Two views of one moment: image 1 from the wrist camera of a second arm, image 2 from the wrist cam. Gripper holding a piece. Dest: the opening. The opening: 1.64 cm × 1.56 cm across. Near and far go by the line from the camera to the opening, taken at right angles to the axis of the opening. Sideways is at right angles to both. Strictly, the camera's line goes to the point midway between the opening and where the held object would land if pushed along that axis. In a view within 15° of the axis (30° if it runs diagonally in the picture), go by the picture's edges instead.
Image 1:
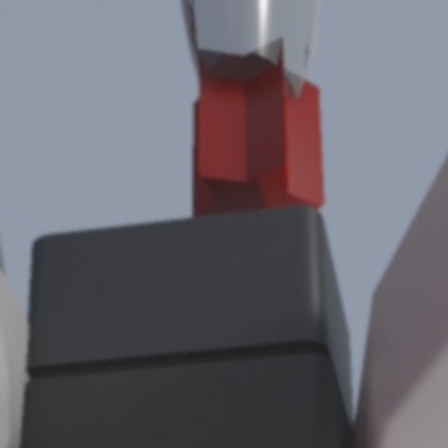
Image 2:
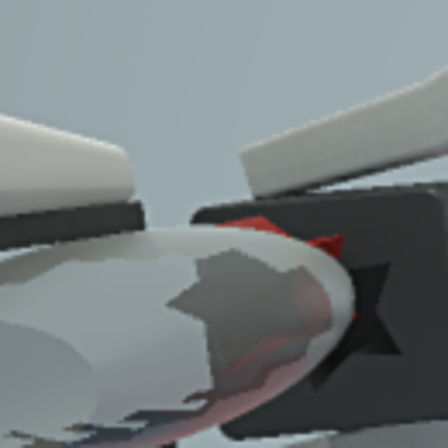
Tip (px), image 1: [253, 203]
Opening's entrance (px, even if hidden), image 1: [205, 292]
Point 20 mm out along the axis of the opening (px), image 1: [204, 115]
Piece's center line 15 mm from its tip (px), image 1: [251, 76]
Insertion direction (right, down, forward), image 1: [0.02, 0.94, -0.33]
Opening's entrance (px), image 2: [329, 315]
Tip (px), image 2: [294, 280]
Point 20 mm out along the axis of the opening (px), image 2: [267, 343]
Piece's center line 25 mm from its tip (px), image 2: [201, 312]
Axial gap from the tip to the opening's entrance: 9 mm
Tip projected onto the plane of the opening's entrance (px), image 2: [321, 270]
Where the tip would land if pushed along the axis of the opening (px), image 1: [255, 288]
